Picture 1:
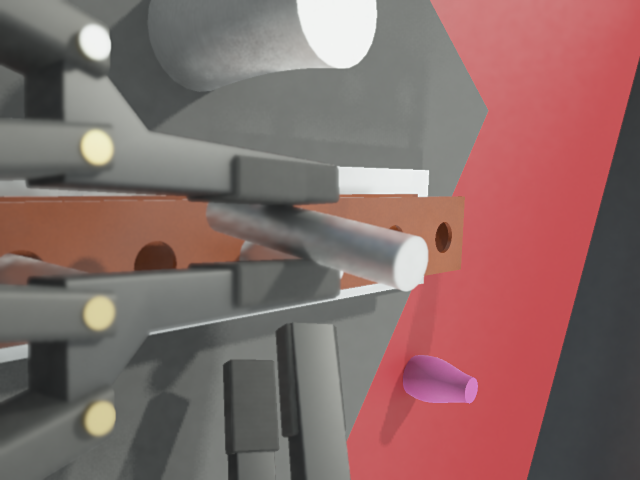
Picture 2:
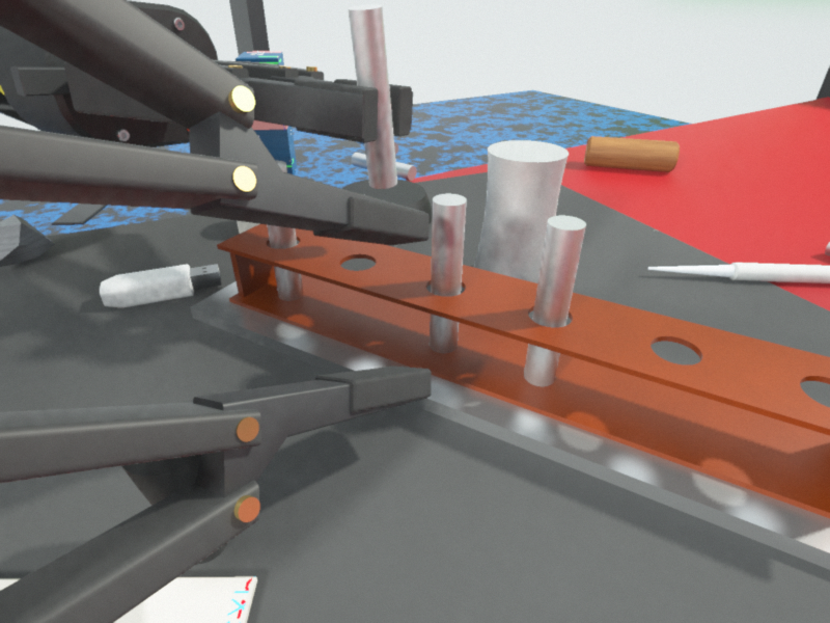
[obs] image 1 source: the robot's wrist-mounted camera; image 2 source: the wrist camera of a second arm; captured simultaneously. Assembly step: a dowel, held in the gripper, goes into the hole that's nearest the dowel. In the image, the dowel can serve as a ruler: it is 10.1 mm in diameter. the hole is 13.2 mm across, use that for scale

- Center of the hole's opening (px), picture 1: [155, 266]
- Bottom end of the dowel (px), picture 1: [223, 211]
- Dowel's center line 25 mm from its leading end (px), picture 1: [298, 232]
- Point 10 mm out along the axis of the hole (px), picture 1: [179, 270]
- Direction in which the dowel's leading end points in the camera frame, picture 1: [-0.73, -0.21, 0.65]
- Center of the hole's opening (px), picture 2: [358, 262]
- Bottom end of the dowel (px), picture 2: [383, 182]
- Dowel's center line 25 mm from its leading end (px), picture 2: [375, 110]
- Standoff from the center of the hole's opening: 24.8 mm
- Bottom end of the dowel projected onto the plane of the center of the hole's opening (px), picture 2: [385, 246]
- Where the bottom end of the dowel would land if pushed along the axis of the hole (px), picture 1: [161, 205]
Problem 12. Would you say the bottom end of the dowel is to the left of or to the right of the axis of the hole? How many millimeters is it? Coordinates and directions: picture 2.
Right, 10.3 mm
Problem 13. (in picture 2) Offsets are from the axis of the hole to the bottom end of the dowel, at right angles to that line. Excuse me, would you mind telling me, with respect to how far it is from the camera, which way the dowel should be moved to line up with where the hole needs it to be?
Nearer the camera
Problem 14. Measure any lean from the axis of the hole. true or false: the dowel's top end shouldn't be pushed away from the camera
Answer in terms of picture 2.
false
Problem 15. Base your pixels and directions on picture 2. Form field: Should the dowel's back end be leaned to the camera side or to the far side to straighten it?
The back end should be leaned 5° to the far side.
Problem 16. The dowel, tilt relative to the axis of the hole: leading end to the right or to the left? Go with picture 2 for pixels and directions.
Right
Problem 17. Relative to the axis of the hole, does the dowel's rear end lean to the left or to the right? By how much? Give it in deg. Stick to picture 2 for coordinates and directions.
Left, 4°
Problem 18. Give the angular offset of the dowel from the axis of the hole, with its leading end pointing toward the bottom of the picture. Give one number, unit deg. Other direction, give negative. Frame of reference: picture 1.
-6
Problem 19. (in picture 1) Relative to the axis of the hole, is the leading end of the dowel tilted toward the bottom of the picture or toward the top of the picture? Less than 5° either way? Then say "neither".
Up
